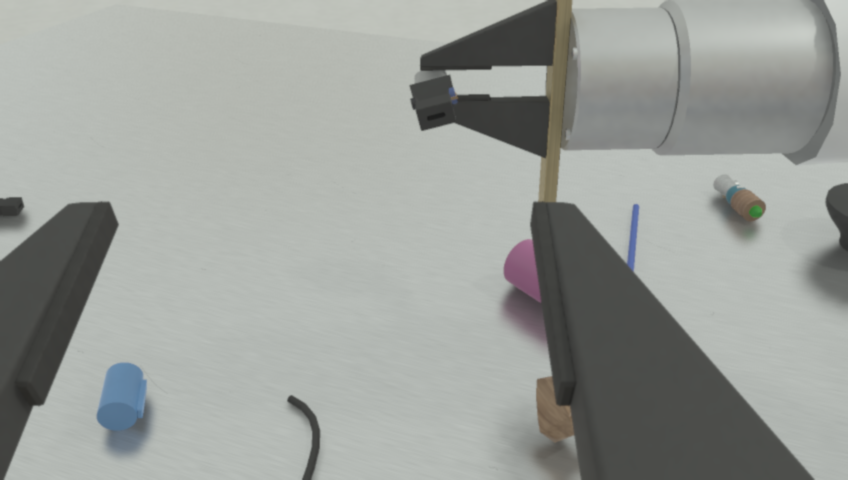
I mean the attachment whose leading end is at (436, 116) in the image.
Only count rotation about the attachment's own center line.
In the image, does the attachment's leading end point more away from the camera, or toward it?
toward
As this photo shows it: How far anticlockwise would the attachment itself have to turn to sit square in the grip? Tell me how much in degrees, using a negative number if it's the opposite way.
-14
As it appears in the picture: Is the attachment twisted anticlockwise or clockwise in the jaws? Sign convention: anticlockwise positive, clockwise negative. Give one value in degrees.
14
